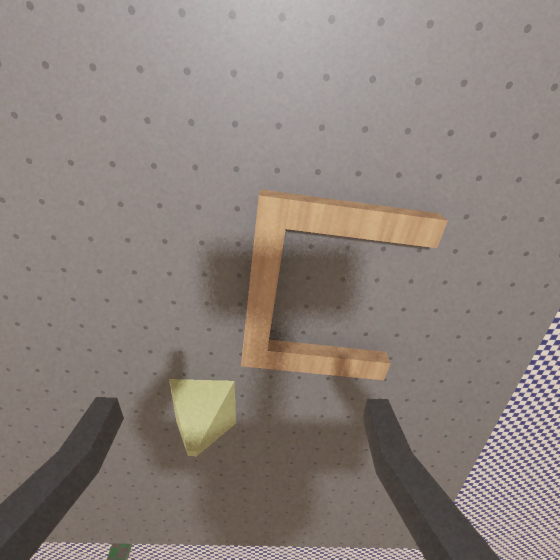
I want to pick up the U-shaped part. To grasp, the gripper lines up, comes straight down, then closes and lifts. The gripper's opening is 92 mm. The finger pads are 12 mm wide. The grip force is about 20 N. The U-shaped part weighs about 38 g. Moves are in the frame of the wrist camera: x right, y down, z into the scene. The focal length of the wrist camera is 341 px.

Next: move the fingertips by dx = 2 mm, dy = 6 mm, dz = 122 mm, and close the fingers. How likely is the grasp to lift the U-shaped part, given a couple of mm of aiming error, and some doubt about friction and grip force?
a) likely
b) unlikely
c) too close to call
b

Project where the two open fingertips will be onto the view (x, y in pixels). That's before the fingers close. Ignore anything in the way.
(201, 353) and (326, 354)

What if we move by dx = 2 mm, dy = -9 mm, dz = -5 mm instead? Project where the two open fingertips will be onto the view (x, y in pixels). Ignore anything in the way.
(120, 387) and (373, 388)

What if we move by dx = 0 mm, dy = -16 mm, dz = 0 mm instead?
(120, 366) and (364, 367)
